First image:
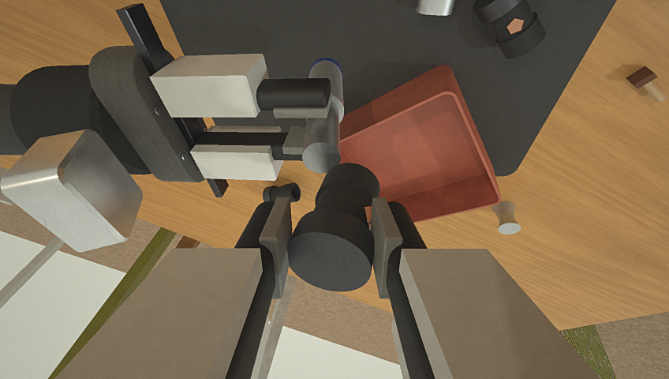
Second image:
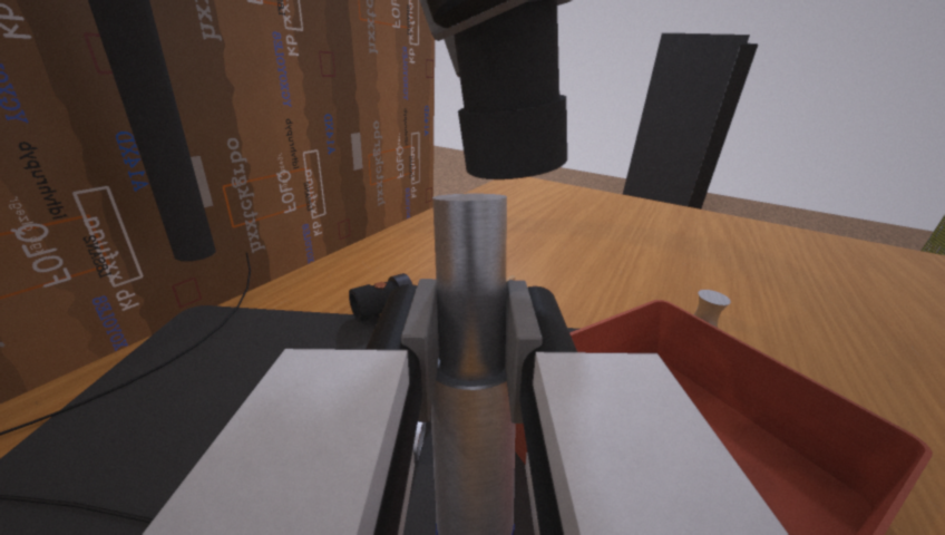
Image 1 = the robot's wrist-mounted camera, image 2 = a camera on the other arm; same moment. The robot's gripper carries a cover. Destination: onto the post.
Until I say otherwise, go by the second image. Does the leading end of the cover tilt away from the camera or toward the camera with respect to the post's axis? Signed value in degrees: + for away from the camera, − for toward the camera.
+14
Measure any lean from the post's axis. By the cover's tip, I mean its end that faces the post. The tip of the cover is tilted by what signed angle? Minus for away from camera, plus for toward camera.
-14°
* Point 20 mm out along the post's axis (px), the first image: [320, 184]
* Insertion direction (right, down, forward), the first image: [-0.01, -0.68, 0.73]
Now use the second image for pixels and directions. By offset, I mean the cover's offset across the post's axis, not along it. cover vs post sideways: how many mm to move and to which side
13.1 mm, left
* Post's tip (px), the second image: [469, 196]
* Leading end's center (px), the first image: [351, 187]
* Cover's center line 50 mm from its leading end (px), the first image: [327, 261]
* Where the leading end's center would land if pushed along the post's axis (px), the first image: [350, 177]
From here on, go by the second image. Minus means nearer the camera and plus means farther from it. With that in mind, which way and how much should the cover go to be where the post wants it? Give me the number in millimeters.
-15.6 mm
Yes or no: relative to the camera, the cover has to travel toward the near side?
Yes
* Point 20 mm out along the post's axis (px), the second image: [468, 117]
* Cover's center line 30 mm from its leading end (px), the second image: [506, 50]
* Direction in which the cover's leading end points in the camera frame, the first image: [0.23, -0.58, 0.78]
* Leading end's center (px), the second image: [516, 164]
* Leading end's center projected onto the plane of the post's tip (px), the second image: [515, 191]
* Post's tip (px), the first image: [321, 158]
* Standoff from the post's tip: 8.1 mm
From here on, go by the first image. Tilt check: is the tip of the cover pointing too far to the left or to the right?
right
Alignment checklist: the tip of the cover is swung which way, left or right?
right
